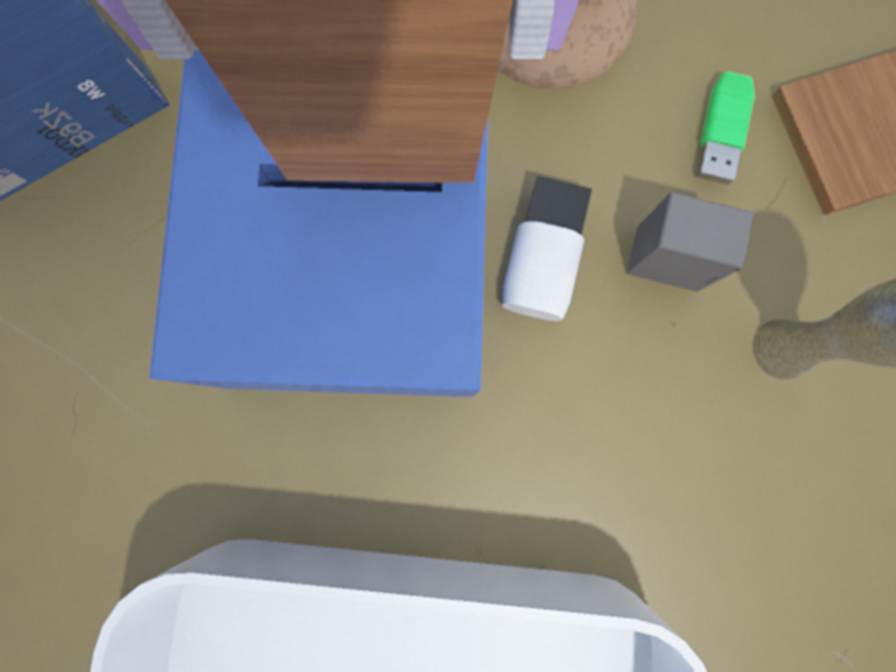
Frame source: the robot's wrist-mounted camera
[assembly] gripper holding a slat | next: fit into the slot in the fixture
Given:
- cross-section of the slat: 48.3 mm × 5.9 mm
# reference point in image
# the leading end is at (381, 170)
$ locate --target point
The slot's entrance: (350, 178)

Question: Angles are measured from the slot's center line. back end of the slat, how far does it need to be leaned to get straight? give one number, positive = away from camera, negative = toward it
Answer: +3°
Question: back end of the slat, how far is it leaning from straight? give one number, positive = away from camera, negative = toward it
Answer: -3°
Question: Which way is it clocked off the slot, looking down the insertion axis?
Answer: Counterclockwise
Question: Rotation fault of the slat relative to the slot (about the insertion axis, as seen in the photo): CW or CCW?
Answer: CCW
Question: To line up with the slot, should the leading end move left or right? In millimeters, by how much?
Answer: Left, 8.3 mm
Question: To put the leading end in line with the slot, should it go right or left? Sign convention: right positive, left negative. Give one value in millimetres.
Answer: -8.3
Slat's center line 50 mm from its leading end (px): (356, 56)
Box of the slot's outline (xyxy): [257, 163, 443, 192]
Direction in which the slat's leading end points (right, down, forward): [-0.04, 0.09, 1.00]
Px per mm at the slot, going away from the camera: 3.6
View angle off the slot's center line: 26°
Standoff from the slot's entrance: 2.2 mm
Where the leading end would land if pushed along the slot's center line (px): (382, 174)
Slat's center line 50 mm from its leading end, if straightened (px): (344, 42)
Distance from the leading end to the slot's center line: 8.5 mm
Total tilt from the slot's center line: 4°
